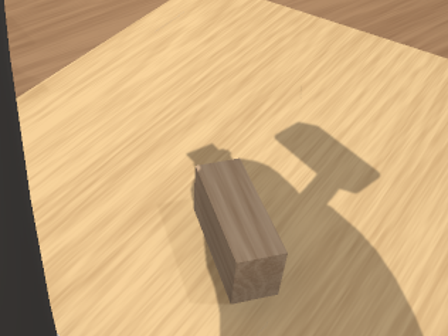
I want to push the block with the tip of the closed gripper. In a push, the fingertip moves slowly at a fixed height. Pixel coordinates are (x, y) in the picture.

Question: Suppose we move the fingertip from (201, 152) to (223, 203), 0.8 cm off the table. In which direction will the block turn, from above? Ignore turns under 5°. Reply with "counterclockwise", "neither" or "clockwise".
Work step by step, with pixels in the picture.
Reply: In the picture, it goes mostly down.
The center of mass is at (235, 228). Projected to the push's height, it's at (234, 240).
The push's line passes through the center of mass.
Pushing down, through the center of mass, slides it with almost no turn.
Answer: neither
